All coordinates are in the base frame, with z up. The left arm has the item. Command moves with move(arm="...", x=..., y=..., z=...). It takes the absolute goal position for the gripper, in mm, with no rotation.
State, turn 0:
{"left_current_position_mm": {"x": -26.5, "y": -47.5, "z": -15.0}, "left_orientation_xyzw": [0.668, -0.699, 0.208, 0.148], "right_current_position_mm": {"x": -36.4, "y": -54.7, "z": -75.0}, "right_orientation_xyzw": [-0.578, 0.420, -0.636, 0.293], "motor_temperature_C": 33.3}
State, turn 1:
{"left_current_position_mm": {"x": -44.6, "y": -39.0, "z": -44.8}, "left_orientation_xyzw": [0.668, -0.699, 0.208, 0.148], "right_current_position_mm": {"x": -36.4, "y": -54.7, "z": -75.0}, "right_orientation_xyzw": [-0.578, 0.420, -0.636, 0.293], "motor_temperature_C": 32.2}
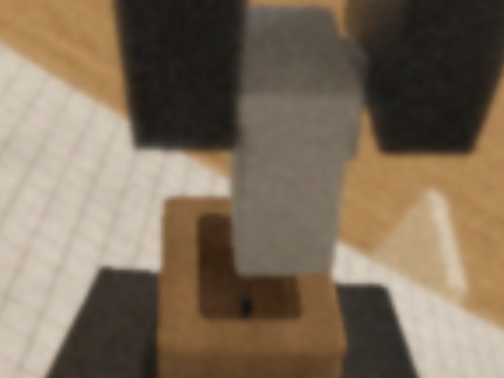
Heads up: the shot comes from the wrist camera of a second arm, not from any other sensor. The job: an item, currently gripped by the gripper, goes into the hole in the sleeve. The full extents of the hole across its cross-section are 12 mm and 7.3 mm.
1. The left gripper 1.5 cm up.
move(arm="left", x=-44.6, y=-39.0, z=-29.8)
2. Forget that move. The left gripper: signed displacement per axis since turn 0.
{"x": -18.1, "y": 8.5, "z": -29.8}
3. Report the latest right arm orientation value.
[-0.578, 0.420, -0.636, 0.293]
